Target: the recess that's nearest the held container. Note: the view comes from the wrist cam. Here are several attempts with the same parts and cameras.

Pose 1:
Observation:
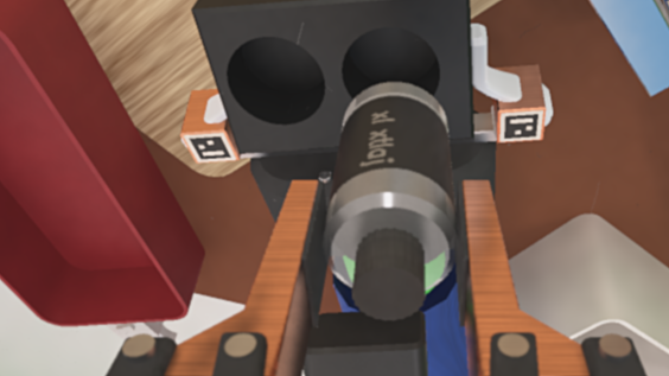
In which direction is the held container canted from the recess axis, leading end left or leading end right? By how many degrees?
0 deg
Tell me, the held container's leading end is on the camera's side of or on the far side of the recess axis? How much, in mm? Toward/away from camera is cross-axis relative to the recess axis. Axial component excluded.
camera's side, 0.3 mm
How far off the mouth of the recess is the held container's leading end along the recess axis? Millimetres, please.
30.1 mm

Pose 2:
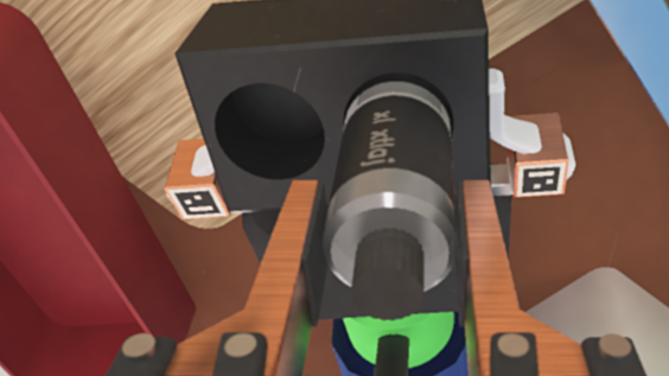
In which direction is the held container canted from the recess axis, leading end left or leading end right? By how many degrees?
0 deg
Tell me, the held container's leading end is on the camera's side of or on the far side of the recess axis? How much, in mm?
0.0 mm
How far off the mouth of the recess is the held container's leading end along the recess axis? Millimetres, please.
1.3 mm

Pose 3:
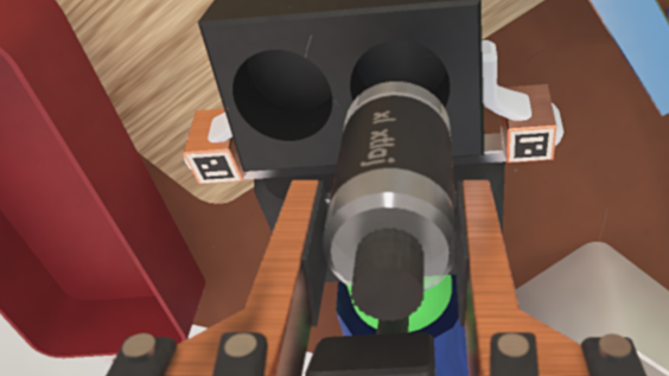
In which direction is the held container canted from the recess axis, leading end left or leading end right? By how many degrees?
0 deg
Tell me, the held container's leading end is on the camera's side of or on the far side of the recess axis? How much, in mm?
0.0 mm
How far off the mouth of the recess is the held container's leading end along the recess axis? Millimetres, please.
23.6 mm

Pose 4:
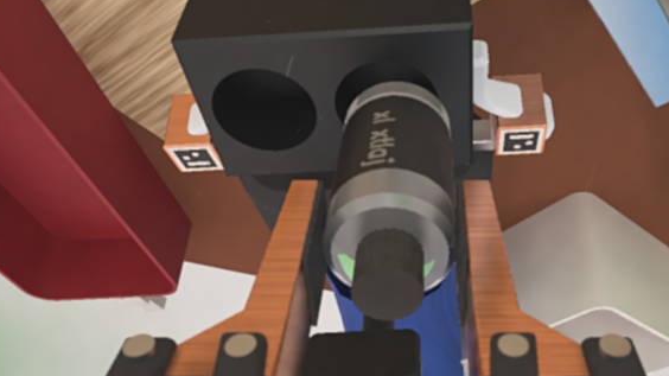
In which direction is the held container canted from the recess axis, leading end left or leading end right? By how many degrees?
right, 1 deg
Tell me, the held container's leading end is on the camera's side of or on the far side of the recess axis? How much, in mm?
camera's side, 3.5 mm
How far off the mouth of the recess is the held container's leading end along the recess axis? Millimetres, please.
13.5 mm

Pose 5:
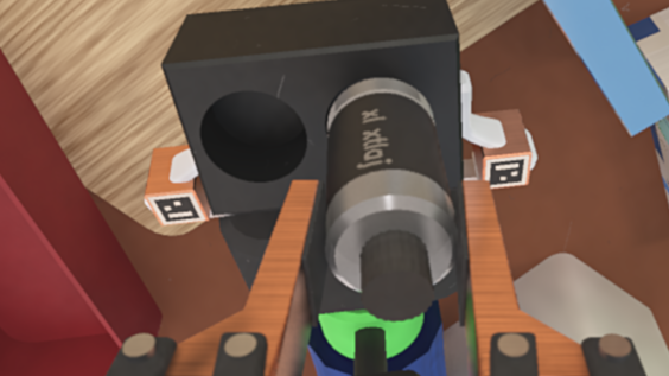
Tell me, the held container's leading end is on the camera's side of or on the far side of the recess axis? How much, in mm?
camera's side, 7.0 mm
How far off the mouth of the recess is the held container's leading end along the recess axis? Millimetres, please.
11.4 mm

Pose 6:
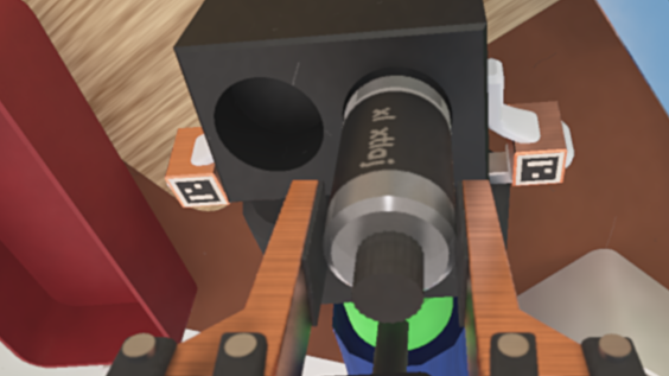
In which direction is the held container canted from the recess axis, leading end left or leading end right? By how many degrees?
0 deg
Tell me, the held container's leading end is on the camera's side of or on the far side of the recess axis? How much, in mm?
camera's side, 0.9 mm
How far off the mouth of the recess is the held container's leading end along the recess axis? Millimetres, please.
2.8 mm

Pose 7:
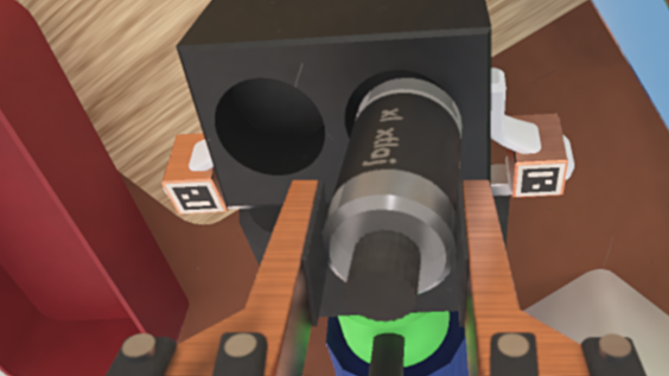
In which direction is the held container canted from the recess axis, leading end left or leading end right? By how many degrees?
right, 4 deg
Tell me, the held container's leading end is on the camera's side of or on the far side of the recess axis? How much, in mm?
camera's side, 0.6 mm
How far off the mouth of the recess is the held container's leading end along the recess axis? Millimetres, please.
1.4 mm

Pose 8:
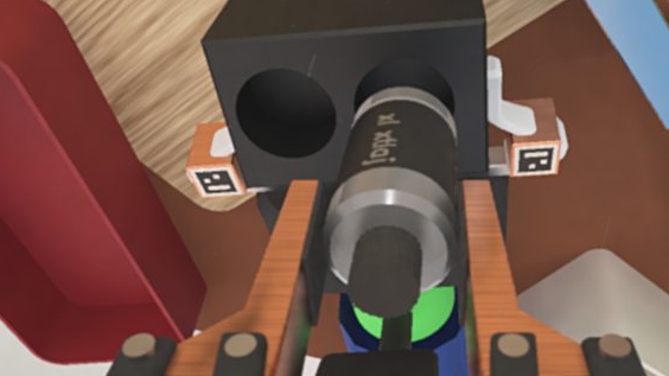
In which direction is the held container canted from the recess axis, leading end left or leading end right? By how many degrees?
right, 2 deg
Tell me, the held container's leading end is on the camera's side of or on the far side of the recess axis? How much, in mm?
camera's side, 2.1 mm
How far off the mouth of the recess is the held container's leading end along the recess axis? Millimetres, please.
19.0 mm
